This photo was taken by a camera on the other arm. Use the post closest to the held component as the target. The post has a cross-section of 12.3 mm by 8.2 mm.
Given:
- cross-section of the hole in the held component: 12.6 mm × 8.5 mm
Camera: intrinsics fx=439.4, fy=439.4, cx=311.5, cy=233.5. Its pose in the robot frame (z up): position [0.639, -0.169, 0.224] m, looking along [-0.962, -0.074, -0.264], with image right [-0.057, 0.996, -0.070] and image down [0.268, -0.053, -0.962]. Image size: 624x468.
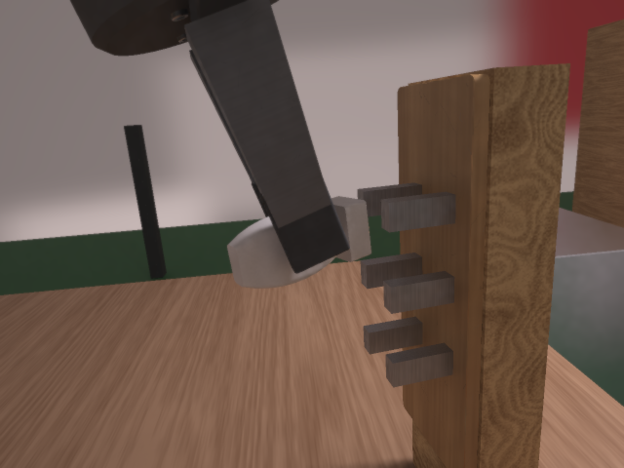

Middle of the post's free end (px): (385,215)
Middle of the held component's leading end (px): (354,224)
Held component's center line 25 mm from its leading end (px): (302,242)
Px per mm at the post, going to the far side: 0.9
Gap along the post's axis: 14.2 mm
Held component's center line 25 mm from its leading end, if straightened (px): (293,232)
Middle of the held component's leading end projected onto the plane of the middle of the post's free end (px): (387,220)
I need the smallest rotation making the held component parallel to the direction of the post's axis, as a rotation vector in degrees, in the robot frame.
[-4, -1, -20]
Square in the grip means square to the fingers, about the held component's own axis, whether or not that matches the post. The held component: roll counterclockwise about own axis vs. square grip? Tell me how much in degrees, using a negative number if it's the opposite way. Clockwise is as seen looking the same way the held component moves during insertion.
-0.8
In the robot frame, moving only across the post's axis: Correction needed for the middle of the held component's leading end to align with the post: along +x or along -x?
-x
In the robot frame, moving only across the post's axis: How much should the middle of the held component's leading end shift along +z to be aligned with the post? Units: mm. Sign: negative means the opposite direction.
+1.3
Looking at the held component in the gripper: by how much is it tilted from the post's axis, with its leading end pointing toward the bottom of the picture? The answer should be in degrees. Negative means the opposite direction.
-9.4
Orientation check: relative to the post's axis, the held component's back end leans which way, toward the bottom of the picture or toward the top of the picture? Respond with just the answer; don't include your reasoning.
Down
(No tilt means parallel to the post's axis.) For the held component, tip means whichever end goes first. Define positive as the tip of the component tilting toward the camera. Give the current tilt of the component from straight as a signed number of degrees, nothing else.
-18.6
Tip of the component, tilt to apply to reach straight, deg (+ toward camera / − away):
18.6°
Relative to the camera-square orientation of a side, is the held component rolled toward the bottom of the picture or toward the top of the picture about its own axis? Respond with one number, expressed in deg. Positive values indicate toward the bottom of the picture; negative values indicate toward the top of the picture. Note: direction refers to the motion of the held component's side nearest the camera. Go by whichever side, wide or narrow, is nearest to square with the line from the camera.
+20.5
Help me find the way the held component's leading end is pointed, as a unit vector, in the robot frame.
[-0.60, 0.79, 0.08]
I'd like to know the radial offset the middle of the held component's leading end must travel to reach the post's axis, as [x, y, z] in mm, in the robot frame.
[-2.4, -0.7, 1.3]
